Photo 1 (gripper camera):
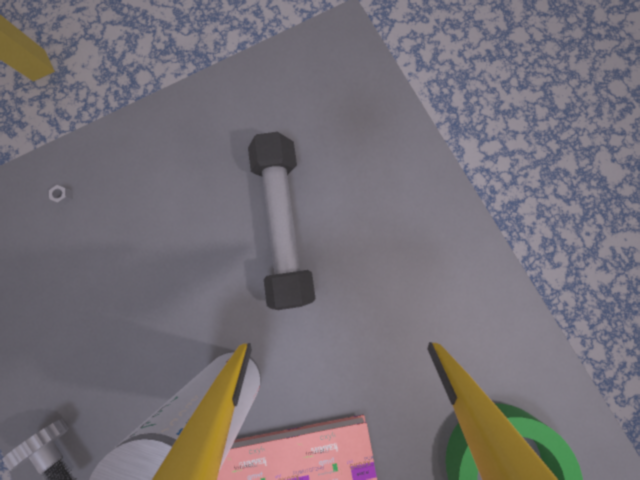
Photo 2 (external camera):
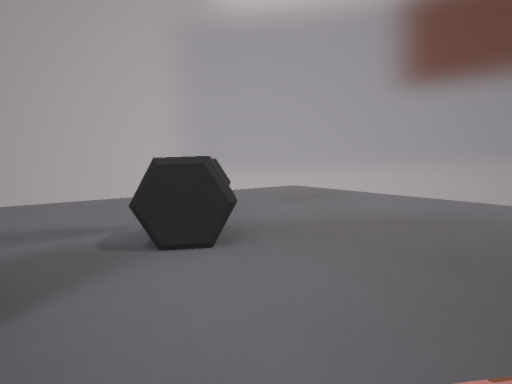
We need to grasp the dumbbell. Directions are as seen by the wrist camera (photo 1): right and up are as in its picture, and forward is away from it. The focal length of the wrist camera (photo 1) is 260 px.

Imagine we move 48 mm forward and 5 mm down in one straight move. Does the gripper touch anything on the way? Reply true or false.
false

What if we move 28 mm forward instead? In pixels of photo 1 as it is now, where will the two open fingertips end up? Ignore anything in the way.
(264, 326) and (407, 325)

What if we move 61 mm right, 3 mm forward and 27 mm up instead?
(380, 287) and (552, 286)

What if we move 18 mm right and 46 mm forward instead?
(297, 317) and (425, 316)

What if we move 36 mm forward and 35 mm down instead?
(267, 378) and (403, 377)

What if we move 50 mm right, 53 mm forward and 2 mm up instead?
(346, 310) and (469, 309)

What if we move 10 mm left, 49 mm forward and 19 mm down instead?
(256, 344) and (382, 343)

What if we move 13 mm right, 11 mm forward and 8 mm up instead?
(281, 321) and (443, 320)
